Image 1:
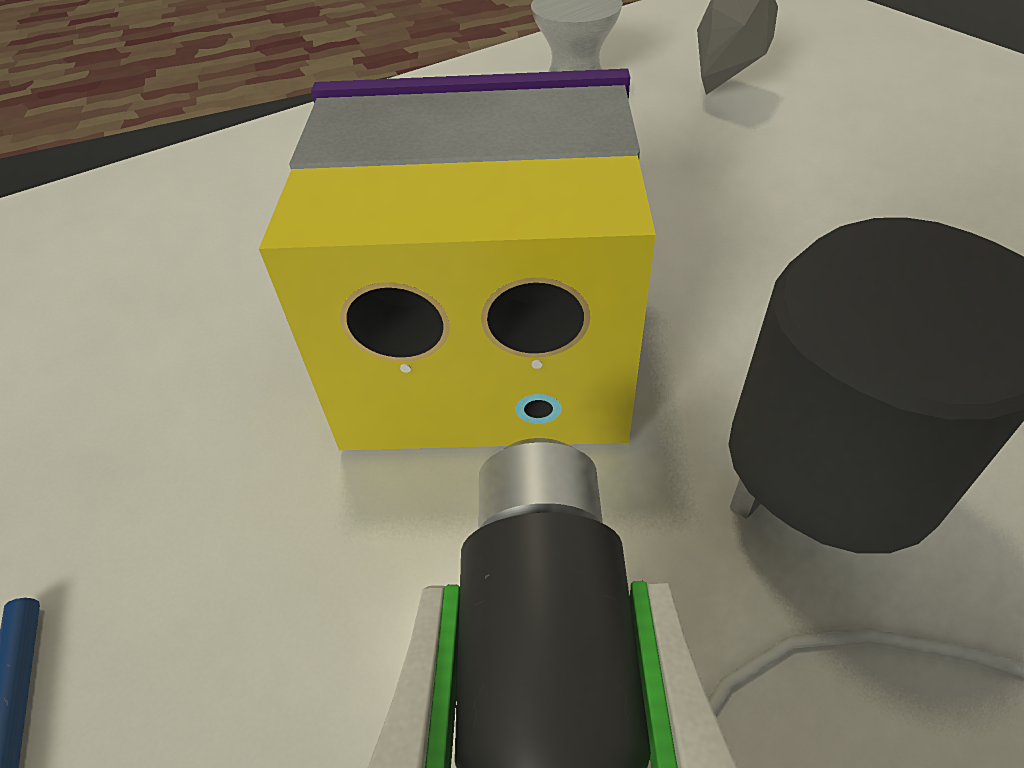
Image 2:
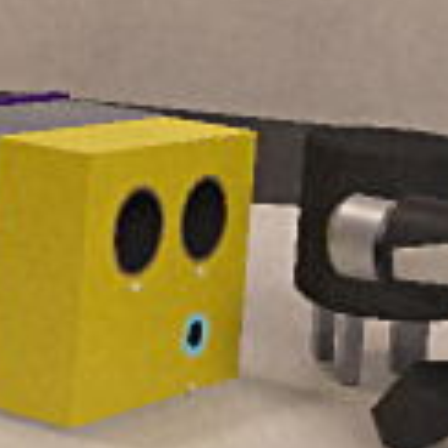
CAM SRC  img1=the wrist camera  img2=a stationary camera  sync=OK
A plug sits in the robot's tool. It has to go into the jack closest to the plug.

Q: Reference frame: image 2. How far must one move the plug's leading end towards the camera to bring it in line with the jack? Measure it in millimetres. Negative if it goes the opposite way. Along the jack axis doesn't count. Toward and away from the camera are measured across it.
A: -1

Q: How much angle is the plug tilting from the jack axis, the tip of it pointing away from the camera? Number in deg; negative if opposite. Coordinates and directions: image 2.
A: -2

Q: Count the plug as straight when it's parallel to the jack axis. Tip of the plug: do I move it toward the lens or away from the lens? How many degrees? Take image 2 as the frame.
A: Away from the lens, 2°

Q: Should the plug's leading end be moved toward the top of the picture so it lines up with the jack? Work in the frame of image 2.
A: no

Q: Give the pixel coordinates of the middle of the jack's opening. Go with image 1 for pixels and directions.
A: (535,319)

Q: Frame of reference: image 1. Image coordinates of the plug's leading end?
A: (536,461)

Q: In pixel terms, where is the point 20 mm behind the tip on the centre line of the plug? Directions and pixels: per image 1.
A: (544,597)

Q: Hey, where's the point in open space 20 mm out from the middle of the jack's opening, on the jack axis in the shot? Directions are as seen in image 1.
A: (537,407)

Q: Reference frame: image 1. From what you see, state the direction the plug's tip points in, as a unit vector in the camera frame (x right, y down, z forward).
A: [-0.03, -0.76, 0.65]

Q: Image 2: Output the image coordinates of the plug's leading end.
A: (339,232)

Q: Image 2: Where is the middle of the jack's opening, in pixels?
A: (203,218)

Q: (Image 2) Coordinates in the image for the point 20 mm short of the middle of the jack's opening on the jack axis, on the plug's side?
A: (286,234)

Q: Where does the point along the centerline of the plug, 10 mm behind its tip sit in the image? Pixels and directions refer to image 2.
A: (384,242)

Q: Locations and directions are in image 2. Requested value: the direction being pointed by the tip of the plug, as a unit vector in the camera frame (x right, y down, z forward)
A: [-0.80, -0.11, 0.60]

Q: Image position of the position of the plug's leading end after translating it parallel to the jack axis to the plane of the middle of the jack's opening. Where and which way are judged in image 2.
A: (203,206)

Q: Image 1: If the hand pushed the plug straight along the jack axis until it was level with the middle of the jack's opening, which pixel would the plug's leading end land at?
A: (533,308)
